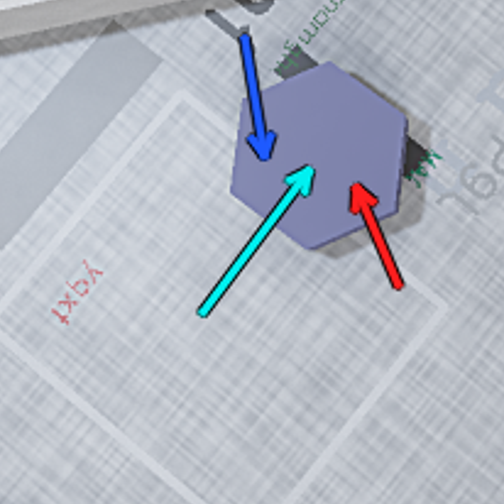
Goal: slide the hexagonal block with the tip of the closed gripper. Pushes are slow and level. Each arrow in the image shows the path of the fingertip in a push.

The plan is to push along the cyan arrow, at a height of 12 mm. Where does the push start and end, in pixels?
From [202, 312] to [308, 170]

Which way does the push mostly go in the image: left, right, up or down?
up

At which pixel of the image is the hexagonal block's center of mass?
[321, 156]

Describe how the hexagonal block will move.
It slides along with almost no turn.
